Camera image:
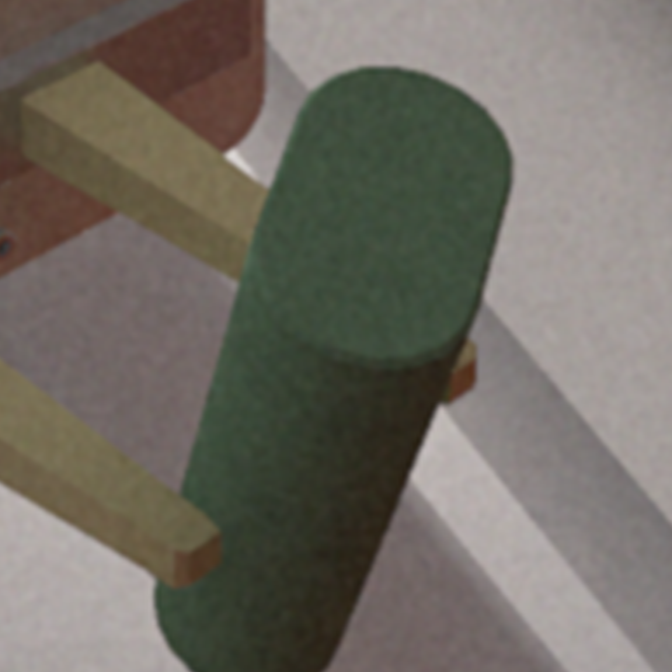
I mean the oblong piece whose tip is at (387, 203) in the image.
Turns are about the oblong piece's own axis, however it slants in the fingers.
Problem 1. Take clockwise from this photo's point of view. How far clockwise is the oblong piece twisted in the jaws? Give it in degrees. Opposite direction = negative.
-31
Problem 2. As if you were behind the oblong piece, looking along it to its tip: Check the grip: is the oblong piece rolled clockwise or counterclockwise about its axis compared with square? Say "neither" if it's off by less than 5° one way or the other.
Clockwise
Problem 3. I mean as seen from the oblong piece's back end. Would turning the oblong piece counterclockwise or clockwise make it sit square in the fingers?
Counterclockwise
